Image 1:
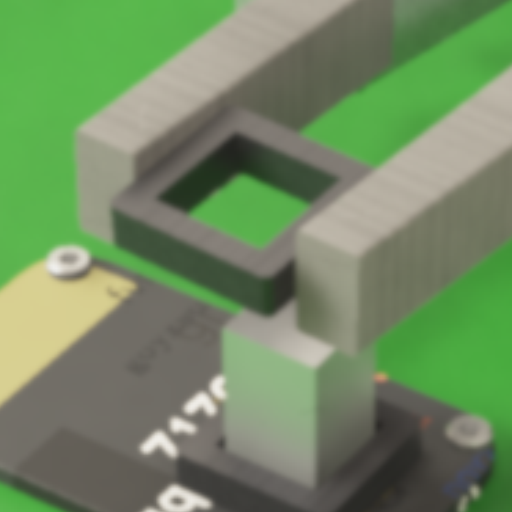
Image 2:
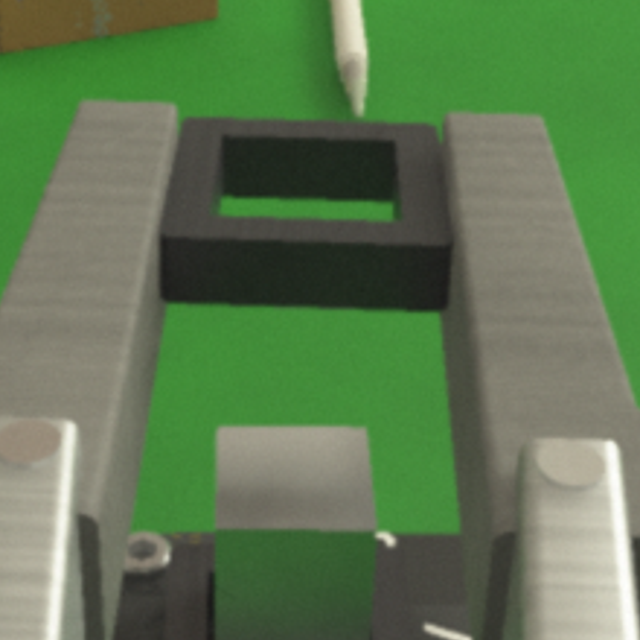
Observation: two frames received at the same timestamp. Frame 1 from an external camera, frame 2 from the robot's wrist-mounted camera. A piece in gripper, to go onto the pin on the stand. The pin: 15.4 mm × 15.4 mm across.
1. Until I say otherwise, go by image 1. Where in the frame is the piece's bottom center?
(250, 230)
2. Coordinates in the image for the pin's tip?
(299, 319)
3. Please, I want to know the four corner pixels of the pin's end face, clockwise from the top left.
(222, 328), (284, 272), (376, 310), (315, 367)
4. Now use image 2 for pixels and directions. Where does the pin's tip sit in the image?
(294, 476)
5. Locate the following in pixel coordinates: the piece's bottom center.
(305, 240)
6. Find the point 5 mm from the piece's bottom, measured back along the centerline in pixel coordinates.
(306, 195)
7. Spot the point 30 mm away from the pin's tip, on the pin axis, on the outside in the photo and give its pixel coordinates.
(302, 214)
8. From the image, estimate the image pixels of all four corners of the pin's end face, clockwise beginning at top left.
(217, 426), (366, 427), (377, 529), (215, 529)
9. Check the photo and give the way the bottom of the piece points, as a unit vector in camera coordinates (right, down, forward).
[-0.01, 0.89, 0.45]
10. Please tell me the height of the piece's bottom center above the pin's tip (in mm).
21.0 mm
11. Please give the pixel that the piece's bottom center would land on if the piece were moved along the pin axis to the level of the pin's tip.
(299, 412)
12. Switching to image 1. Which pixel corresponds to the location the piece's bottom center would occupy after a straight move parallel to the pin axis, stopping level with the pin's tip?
(252, 355)
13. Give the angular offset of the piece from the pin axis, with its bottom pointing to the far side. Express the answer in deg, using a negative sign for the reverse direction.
2.8
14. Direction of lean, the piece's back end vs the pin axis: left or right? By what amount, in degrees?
left, 1.9°
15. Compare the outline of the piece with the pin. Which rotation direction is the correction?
Counterclockwise
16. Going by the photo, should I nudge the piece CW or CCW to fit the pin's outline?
Nudge it 3.0° CCW.
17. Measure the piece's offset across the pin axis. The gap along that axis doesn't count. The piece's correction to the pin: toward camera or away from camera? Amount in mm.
Away from camera, 7.8 mm.
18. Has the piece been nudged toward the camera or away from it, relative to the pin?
Toward it
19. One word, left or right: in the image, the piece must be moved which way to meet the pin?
right
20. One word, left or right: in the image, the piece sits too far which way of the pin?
left
